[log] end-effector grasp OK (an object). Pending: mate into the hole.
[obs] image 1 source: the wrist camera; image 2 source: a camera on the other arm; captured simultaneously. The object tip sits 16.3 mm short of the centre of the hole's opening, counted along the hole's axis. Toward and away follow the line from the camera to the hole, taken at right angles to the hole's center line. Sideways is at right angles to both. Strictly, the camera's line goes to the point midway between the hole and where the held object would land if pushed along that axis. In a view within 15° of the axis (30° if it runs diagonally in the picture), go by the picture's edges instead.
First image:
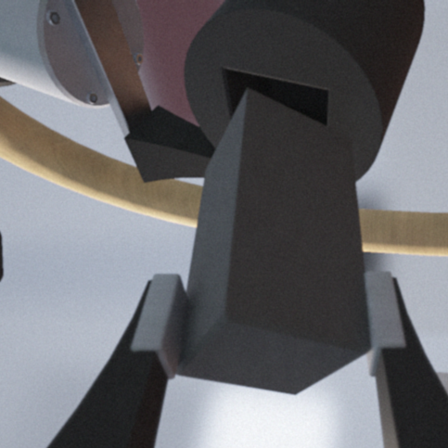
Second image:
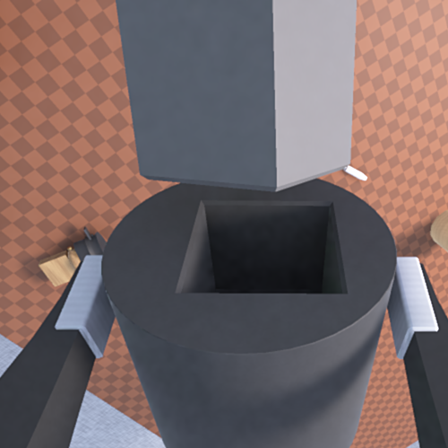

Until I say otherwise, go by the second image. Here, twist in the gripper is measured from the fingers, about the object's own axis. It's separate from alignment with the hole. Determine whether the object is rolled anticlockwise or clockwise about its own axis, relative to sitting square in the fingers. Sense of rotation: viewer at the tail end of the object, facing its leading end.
Clockwise
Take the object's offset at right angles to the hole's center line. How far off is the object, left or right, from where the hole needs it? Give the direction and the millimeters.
2.6 mm left
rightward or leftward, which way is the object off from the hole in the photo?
leftward
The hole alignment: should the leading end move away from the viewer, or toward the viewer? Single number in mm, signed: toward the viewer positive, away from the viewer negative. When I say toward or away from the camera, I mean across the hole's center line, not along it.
5.9
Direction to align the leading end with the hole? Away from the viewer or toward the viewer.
Toward
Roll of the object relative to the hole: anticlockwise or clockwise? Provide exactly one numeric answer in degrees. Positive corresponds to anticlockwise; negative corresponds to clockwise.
-30
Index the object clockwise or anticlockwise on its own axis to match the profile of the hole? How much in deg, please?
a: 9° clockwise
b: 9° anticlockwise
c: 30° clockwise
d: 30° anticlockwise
d
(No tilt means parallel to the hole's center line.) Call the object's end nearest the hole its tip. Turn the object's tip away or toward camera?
away
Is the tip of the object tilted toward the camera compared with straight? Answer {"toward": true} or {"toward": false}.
{"toward": true}
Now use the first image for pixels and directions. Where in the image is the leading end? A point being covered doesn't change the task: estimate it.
(275, 152)
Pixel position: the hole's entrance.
(277, 126)
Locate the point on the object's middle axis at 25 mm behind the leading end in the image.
(273, 207)
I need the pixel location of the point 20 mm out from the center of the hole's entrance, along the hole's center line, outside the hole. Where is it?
(257, 162)
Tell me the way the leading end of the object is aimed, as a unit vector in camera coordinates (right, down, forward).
[-0.01, -0.84, 0.55]
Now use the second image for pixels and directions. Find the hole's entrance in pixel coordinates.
(264, 240)
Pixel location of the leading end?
(251, 173)
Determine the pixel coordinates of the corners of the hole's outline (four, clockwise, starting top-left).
(203, 202), (329, 203), (343, 290), (180, 290)
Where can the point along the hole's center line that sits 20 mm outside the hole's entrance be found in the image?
(262, 171)
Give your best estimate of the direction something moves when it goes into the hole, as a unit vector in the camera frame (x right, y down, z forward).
[-0.01, 0.75, 0.66]
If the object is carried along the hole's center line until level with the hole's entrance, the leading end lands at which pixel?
(254, 228)
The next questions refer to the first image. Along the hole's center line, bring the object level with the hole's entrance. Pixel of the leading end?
(292, 122)
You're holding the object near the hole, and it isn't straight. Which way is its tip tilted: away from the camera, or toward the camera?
away
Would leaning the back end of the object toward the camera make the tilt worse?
Yes
